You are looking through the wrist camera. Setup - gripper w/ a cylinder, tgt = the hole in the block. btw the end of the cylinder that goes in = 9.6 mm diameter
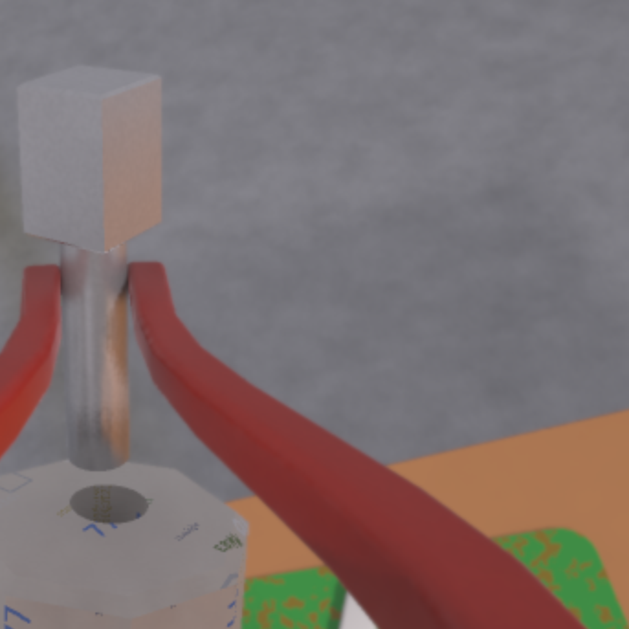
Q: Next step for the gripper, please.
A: Swing the cylinder's back end 2.6 degrees to the right and 6.3 degrees away from the viewer, pivoting on its leading end. Shift the cylinder 0.002 m to the right. Then push it straight in.
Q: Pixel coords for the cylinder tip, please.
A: (98, 453)
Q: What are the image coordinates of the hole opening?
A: (108, 503)
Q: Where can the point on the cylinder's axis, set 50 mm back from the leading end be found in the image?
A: (90, 136)
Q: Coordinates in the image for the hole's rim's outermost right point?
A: (148, 505)
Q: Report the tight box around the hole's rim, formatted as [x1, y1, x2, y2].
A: [69, 484, 148, 523]
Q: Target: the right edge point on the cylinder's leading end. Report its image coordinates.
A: (129, 454)
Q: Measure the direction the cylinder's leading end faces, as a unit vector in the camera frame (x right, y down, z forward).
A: [0.04, 0.92, 0.38]
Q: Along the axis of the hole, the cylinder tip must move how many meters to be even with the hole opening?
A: 0.008 m
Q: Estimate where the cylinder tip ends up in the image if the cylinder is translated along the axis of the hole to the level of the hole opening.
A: (96, 503)
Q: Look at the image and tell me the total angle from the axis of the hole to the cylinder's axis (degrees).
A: 6.8 degrees
